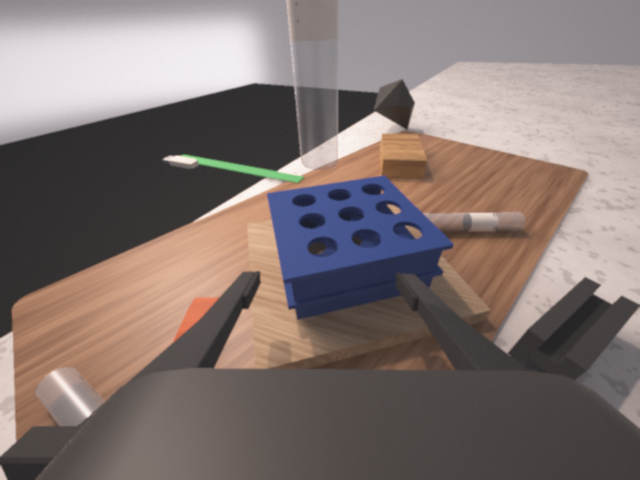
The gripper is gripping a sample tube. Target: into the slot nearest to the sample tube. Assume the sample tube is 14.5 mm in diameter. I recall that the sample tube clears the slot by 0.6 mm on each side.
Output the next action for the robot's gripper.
It's lined up and straight, so push it straight in.
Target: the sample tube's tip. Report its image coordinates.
[319, 162]
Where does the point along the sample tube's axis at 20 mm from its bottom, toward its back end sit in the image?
[317, 107]
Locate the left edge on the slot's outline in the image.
[307, 246]
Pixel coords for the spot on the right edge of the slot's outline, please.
[338, 245]
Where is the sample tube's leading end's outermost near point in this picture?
[320, 169]
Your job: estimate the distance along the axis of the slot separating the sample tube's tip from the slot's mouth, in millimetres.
44.0
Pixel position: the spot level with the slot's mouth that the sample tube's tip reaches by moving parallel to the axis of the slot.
[323, 246]
